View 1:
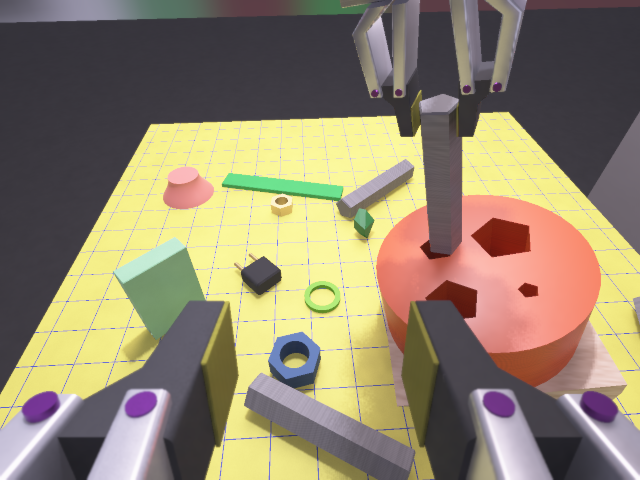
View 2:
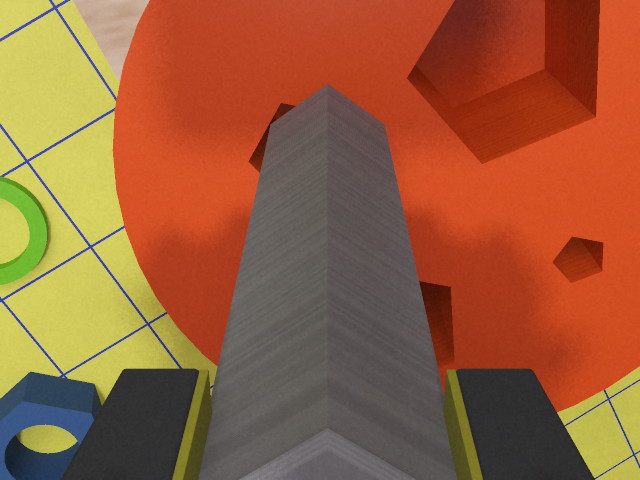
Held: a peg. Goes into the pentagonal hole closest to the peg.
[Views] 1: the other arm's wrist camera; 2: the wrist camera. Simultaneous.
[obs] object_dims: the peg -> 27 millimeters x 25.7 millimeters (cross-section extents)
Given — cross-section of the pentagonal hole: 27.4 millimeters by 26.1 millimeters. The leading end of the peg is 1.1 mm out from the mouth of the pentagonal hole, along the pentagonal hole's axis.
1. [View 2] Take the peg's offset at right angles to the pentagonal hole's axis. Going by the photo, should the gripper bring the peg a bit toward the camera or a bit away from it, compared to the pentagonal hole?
A bit away from the camera, 4.4 mm.

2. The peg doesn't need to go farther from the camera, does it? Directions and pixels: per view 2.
Yes, it does.

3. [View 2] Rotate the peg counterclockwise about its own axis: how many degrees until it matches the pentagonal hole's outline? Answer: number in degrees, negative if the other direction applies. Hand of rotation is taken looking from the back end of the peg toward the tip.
24
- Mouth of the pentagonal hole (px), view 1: (436,247)
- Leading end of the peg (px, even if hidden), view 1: (444,244)
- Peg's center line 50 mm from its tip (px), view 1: (442,198)
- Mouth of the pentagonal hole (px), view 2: (306,155)
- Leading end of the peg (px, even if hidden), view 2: (327,140)
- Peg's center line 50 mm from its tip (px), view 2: (327,226)
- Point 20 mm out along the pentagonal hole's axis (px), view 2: (304,185)
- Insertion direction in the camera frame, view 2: [0.00, -0.43, 0.90]
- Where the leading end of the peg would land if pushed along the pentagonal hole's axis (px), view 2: (327,139)
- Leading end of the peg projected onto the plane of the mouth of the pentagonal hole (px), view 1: (444,245)
